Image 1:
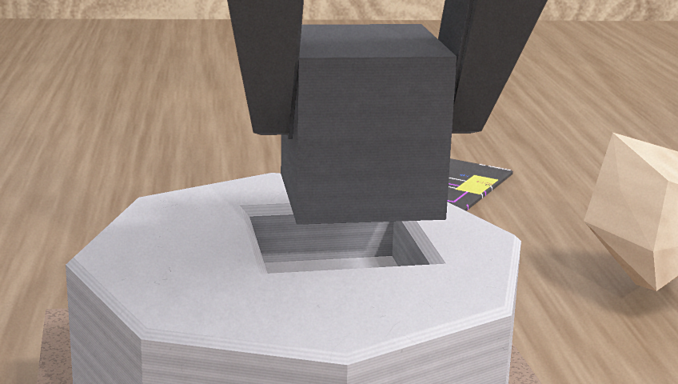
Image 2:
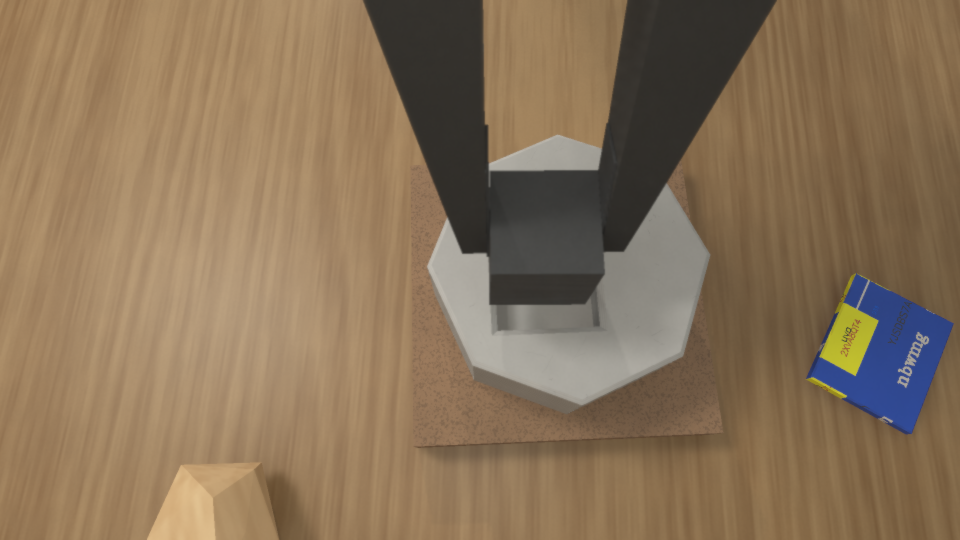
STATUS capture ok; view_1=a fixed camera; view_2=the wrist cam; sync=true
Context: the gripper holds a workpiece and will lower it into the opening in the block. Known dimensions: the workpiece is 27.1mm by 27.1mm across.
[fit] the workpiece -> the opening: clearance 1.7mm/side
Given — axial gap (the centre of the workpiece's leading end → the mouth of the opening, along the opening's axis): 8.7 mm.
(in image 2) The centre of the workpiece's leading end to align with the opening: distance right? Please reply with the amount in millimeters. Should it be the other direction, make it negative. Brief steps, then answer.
Lower end at (535, 259), opening at (545, 277)
Gap along the axis ≈ 8.7 mm
Pushed straight in, it lands at (533, 268)
Its miss has a component of 14.5 px left
Scale that way ≈ 3.32 px/mm
Offset = 14.5 / 3.32 = 4.4 mm
So: 4.4
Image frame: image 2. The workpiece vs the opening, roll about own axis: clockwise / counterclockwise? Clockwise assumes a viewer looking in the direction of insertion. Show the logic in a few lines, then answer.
Across its lower end, its midline runs from (488, 259) to (582, 259)
Matched to the opening, that would run from (488, 261) to (582, 257)
So it's rolled about 2° clockwise
So: Clockwise
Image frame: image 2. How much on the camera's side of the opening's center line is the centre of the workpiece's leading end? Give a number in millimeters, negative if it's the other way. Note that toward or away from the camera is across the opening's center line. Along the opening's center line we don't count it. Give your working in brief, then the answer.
Image 2: lower end at (535, 259), opening at (545, 277)
Image 1: lower end at (359, 195), opening at (336, 232)
Let g be the gap along the axis, d the offset away from image 2's camera, and s the offset to the right in image 2
s ≈ -4.4 mm
In image 2 it looks 4.1 mm out along the axis: 0.3 g + 0.95 d + 0.04 s = 4.1
In image 1 it looks 7.1 mm out along the axis: 0.93 g - 0.38 d + 0.06 s = 7.1
Solving: g = 8.6 mm, d = 1.8 mm
So: -1.8
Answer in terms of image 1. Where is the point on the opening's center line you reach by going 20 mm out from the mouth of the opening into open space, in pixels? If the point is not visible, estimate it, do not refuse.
(339, 134)
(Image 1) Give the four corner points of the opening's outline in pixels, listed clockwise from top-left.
(249, 208), (394, 201), (433, 260), (269, 269)
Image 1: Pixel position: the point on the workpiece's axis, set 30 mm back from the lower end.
(364, 39)
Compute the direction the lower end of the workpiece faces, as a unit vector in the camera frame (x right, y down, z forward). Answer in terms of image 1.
[-0.03, 0.94, 0.34]
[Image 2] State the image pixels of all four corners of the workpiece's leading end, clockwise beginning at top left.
(488, 216), (580, 215), (585, 304), (489, 305)
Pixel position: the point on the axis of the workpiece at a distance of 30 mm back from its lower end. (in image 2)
(545, 220)
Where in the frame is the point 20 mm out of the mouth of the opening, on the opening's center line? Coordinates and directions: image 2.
(552, 256)
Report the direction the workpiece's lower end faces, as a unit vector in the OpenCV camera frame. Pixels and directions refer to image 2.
[0.00, 0.30, 0.95]
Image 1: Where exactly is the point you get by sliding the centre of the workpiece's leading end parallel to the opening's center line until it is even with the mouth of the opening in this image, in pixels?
(357, 237)
